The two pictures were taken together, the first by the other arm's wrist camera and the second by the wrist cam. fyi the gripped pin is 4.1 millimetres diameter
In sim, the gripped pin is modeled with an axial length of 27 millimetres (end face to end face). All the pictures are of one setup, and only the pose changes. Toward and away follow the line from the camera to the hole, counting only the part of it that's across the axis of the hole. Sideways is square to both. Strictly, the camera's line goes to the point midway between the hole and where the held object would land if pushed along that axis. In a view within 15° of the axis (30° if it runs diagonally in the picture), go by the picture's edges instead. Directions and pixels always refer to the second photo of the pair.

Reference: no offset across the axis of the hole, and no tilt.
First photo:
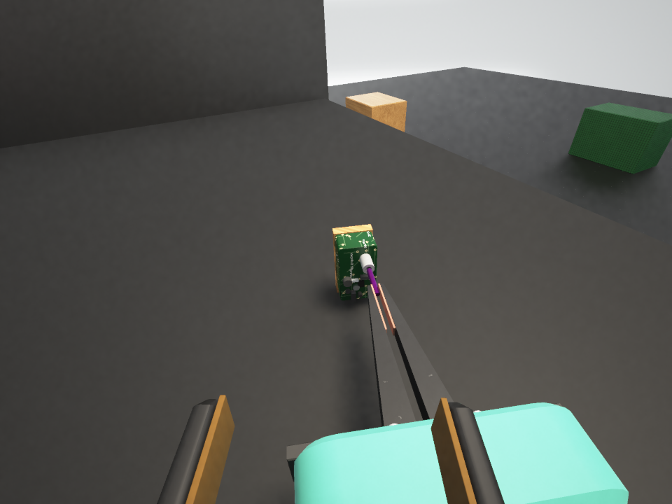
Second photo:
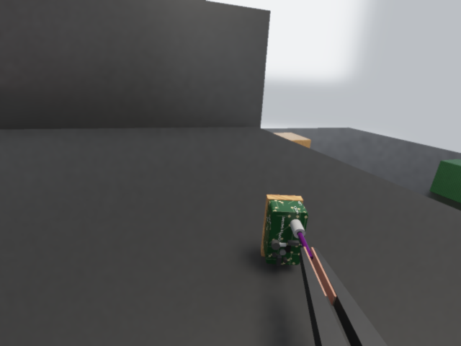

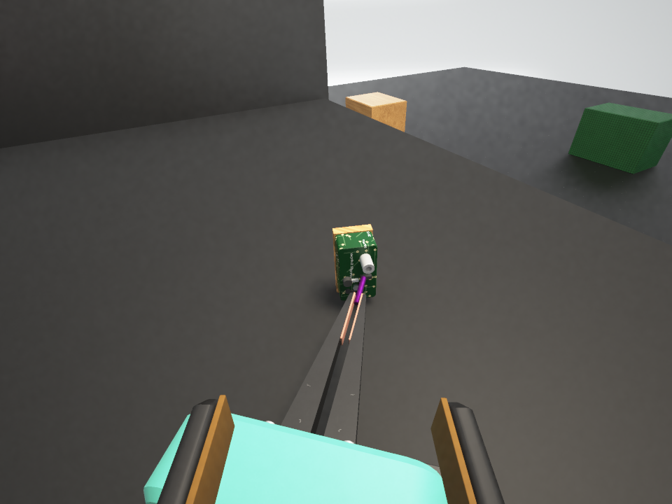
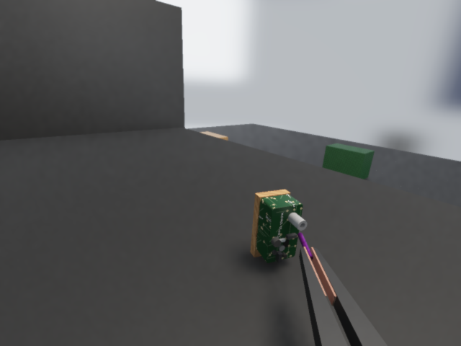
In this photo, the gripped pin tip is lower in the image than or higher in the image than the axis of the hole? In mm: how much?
lower, 6.5 mm
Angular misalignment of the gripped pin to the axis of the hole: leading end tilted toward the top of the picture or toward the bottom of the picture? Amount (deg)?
up, 15°

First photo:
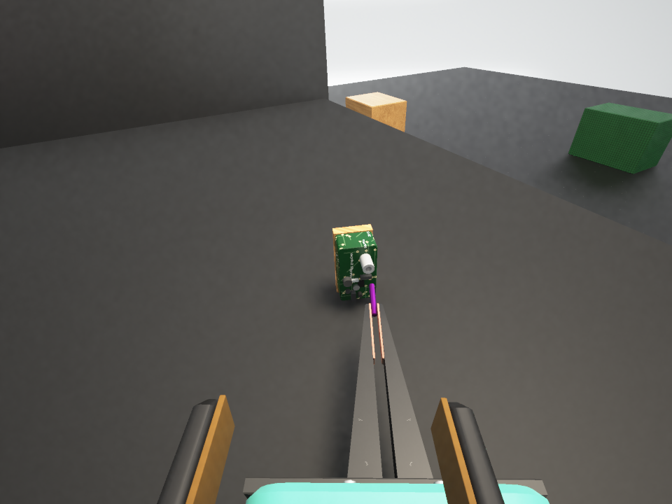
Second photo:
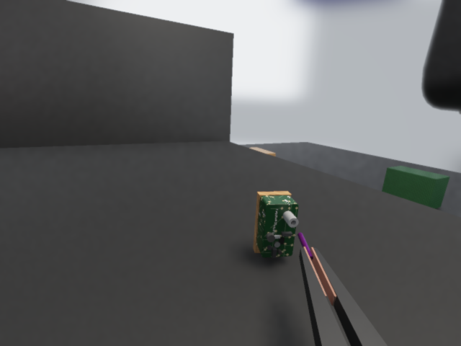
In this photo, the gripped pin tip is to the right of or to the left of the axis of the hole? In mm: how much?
left, 1.8 mm
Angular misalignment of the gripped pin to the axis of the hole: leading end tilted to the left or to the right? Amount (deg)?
right, 10°

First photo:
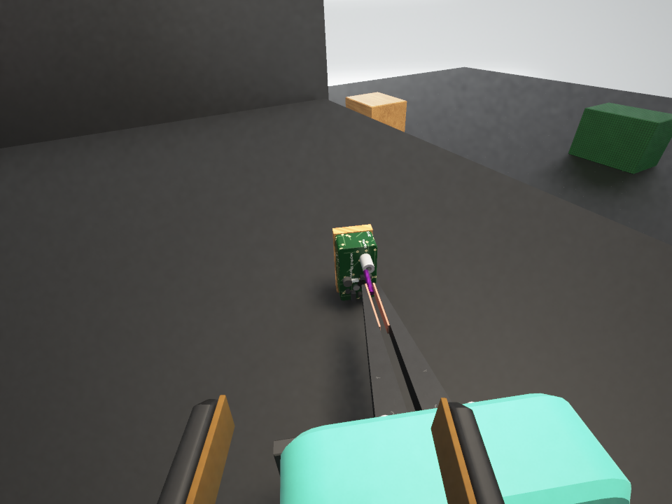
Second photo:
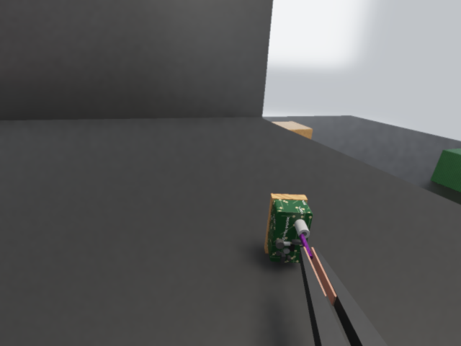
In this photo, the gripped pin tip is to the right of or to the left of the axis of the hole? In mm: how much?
left, 2.3 mm
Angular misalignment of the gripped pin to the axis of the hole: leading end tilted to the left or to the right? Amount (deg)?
0°
